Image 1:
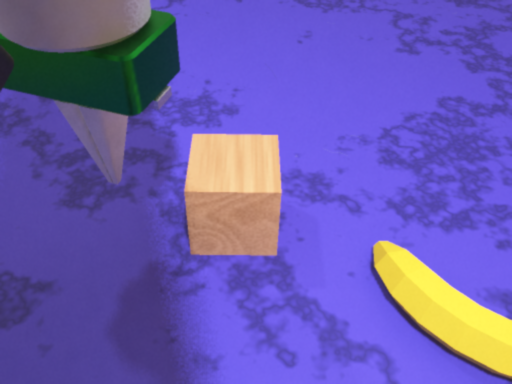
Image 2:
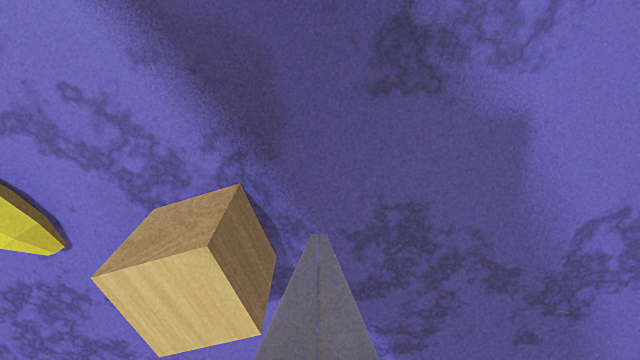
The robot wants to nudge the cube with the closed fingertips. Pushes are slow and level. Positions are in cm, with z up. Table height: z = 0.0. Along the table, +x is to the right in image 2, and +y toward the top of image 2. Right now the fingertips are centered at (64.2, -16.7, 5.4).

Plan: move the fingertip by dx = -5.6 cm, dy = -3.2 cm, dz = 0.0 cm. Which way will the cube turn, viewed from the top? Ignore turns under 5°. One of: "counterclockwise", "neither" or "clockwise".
neither
